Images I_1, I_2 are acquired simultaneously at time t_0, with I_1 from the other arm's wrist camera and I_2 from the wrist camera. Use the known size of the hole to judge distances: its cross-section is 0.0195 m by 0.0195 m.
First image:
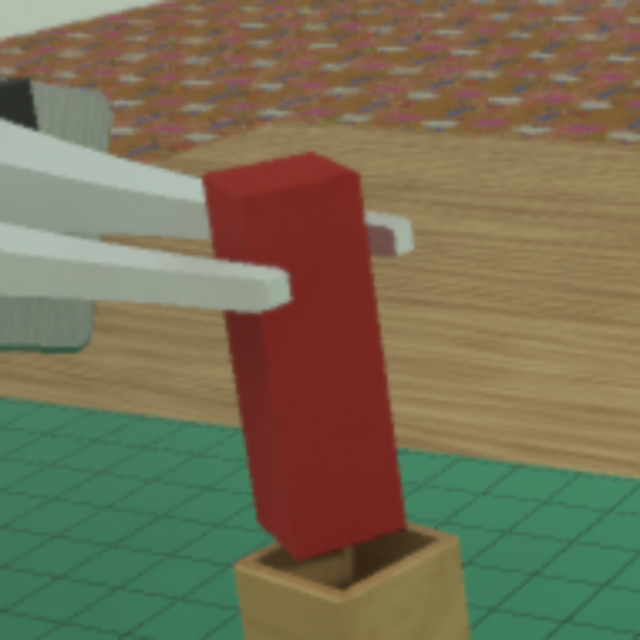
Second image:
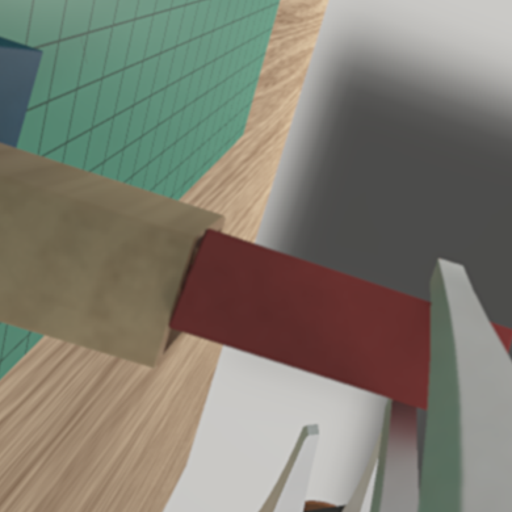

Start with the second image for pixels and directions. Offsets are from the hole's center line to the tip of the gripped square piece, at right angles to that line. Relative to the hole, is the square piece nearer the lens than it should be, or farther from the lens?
Nearer
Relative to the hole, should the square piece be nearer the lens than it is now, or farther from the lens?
Farther
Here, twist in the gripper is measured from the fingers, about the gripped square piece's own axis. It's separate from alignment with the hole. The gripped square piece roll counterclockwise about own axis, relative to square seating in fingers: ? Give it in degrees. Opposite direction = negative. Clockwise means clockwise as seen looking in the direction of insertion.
-26.6
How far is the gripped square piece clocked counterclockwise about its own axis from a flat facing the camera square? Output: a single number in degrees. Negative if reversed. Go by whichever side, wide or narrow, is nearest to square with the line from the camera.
-2.6
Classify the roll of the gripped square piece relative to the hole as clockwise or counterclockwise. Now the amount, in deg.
Clockwise, 20.7°
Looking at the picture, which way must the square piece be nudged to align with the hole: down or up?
Down
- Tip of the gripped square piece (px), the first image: x=331, y=527
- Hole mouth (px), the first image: x=346, y=550
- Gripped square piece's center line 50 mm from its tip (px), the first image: x=283, y=204
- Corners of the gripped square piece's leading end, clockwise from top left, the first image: x=261, y=525, x=361, y=495, x=403, y=529, x=300, y=561
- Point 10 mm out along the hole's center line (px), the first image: x=337, y=486
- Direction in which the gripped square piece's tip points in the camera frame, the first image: [0.08, 0.95, 0.31]
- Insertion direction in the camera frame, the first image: [0.07, 0.95, 0.31]
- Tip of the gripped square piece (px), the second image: x=193, y=281
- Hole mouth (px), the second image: x=193, y=287
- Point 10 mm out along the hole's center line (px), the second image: x=246, y=304
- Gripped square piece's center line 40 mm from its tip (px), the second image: x=411, y=352
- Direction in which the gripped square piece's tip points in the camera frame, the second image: [-0.94, -0.33, -0.09]
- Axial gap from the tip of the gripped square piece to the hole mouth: 0.8 mm
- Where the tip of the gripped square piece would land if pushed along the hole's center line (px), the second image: x=189, y=279
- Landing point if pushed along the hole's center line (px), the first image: x=332, y=532
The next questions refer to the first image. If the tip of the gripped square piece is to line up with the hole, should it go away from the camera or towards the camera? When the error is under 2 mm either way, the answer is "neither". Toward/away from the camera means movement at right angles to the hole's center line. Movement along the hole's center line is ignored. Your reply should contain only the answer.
Towards
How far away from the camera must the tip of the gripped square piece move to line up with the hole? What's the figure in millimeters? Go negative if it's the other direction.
-7.3
